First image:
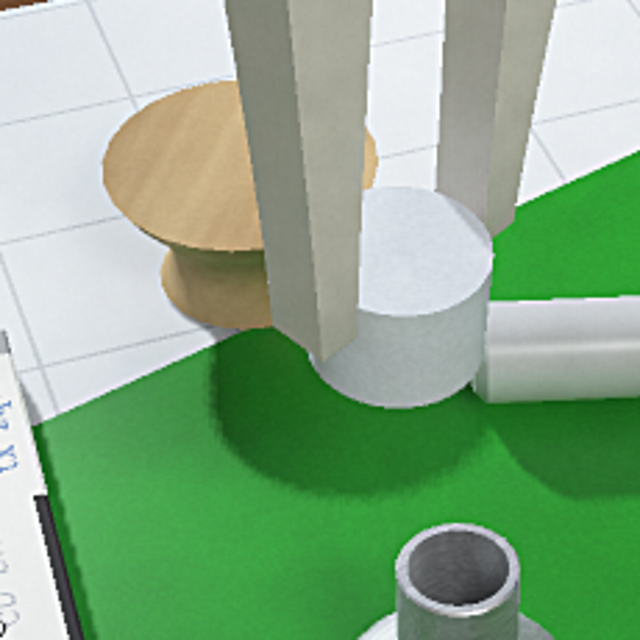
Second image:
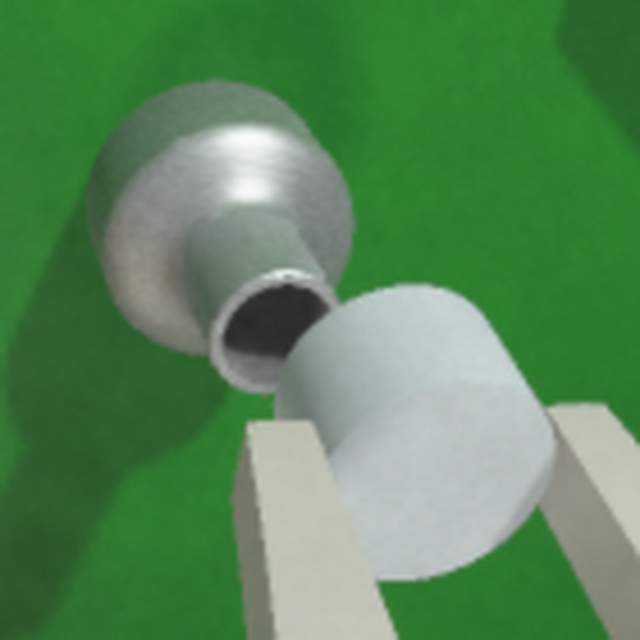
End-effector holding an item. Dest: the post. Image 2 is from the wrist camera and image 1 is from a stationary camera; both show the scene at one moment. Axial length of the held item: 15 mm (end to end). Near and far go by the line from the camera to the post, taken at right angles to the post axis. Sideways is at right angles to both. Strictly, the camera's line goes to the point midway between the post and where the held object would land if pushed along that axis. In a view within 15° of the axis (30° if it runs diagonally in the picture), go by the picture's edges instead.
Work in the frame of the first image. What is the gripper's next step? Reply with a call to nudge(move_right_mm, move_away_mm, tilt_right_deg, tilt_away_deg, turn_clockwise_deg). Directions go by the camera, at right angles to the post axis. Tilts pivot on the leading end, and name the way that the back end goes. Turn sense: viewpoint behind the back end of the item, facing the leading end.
nudge(7.4, -8.1, -3, 4, 0)
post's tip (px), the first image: (458, 567)
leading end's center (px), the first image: (395, 343)
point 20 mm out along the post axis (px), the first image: (459, 451)
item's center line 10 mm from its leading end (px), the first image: (398, 281)
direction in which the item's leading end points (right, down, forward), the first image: [-0.06, 0.62, 0.78]
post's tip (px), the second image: (278, 335)
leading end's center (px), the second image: (385, 383)
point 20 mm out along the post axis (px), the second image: (327, 431)
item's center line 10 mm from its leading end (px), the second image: (418, 450)
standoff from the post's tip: 30 mm
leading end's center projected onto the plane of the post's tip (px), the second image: (300, 245)
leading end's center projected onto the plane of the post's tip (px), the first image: (398, 520)
